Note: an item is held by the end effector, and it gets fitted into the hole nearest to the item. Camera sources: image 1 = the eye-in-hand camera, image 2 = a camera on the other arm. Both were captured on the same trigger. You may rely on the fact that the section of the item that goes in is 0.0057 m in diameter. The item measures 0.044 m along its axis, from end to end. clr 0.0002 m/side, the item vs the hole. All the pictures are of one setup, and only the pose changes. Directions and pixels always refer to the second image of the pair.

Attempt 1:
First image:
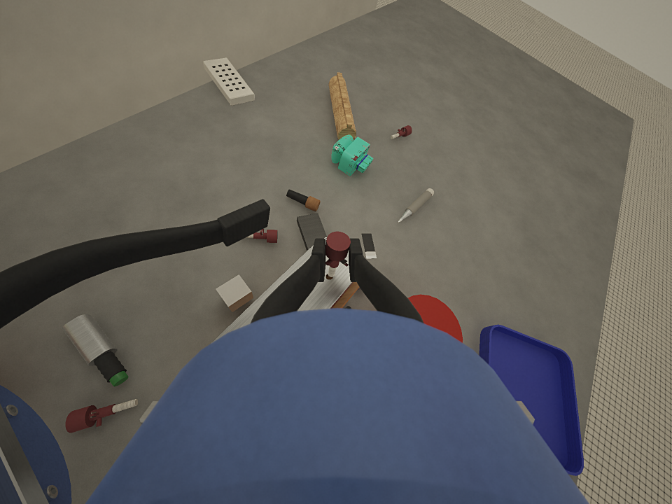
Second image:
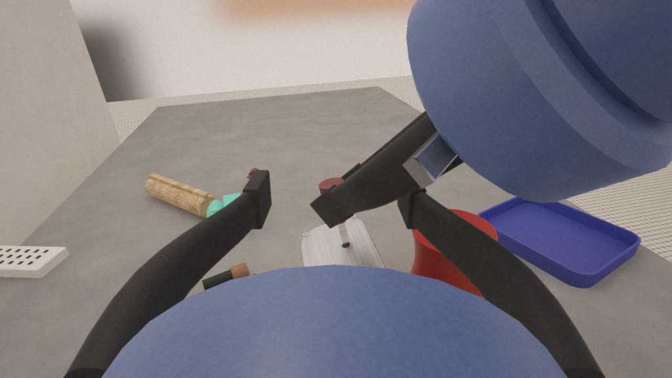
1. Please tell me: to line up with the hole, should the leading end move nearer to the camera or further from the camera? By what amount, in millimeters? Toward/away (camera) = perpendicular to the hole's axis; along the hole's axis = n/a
Nearer, 1.7 mm

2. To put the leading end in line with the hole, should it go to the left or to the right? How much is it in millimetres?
Left, 0.7 mm

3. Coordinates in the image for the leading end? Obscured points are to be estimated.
(345, 240)

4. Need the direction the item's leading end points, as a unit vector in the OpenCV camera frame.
[0.22, 0.88, 0.42]

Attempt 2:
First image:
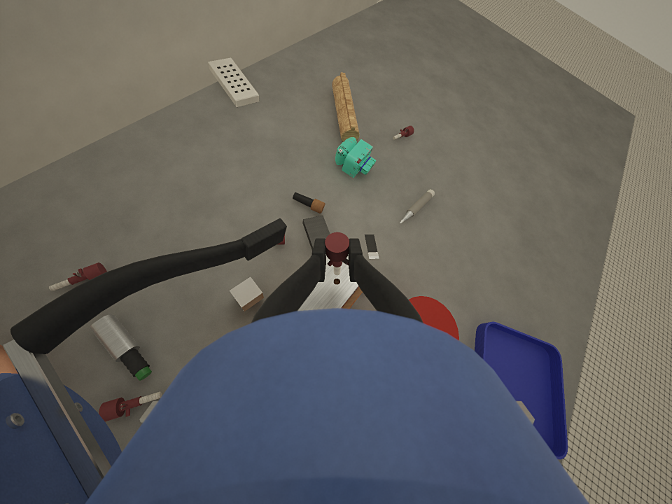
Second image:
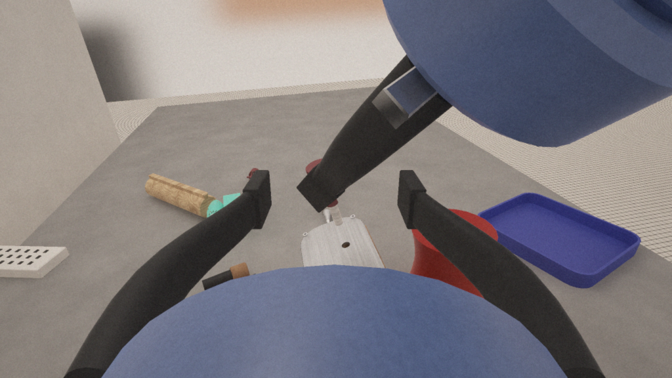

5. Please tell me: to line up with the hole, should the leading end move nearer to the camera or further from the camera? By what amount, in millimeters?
Further, 0.8 mm

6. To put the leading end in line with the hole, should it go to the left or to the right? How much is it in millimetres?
Left, 0.9 mm

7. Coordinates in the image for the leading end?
(339, 223)

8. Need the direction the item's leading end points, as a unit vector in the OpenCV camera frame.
[0.28, 0.81, 0.51]

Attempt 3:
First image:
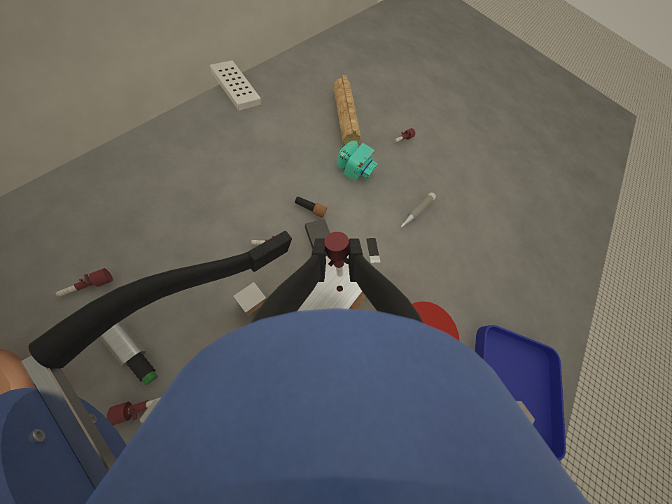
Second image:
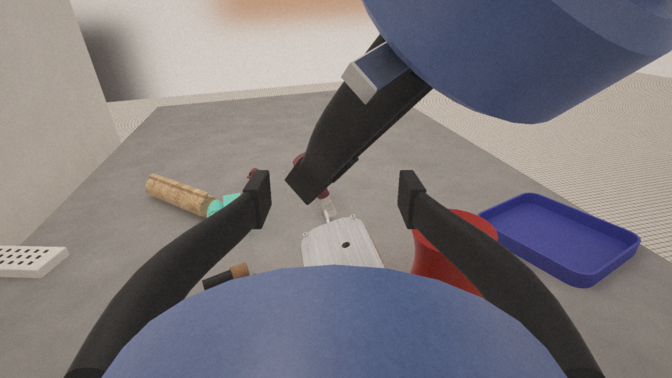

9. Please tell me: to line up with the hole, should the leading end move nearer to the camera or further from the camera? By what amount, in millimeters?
Nearer, 1.0 mm

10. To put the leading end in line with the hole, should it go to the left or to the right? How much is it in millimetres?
Right, 0.7 mm

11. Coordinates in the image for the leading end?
(332, 214)

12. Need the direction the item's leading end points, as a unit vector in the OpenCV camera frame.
[0.36, 0.78, 0.50]

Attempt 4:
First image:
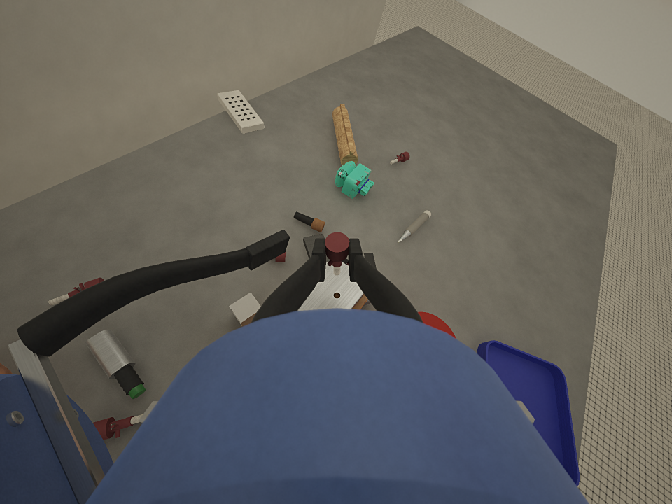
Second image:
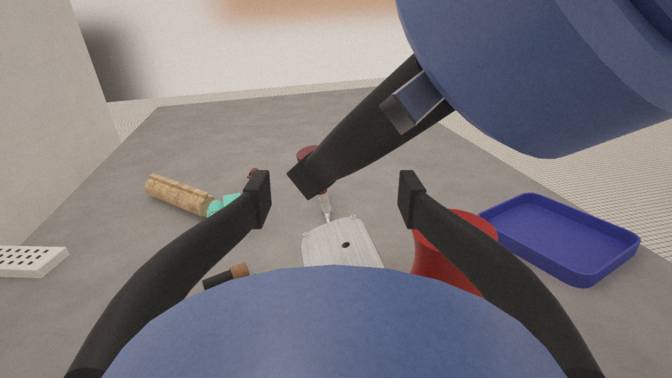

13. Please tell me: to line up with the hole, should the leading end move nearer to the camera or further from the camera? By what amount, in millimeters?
Nearer, 4.0 mm

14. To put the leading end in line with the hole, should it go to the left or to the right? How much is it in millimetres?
Right, 3.2 mm

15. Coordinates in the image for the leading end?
(327, 210)

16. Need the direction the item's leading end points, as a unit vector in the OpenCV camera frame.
[0.22, 0.79, 0.57]

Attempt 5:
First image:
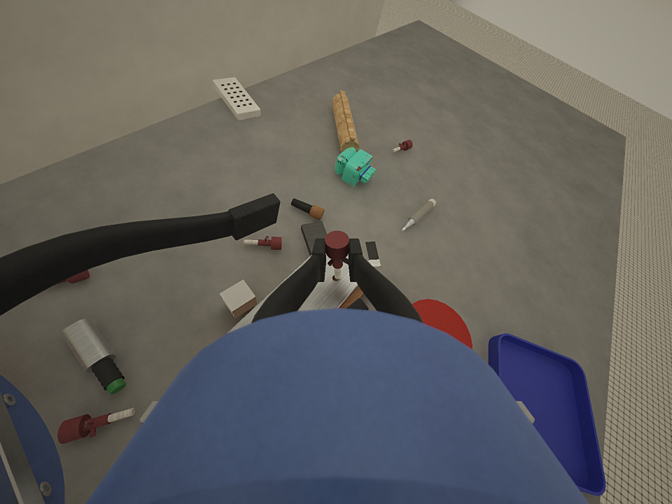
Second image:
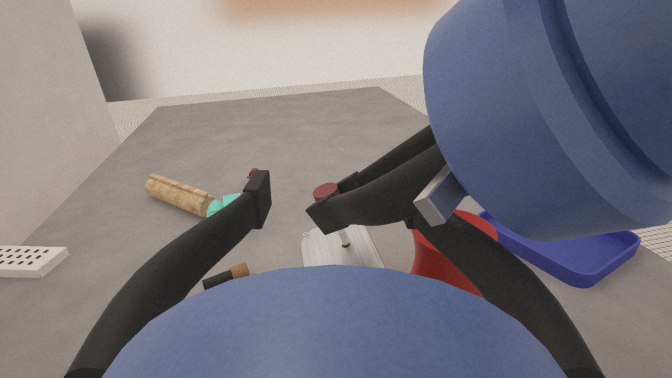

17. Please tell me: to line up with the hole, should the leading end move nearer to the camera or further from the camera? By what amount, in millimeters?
Nearer, 1.7 mm

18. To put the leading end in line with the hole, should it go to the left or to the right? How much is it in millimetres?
Left, 0.8 mm

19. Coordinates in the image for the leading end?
(346, 242)

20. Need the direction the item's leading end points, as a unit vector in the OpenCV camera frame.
[0.31, 0.81, 0.50]
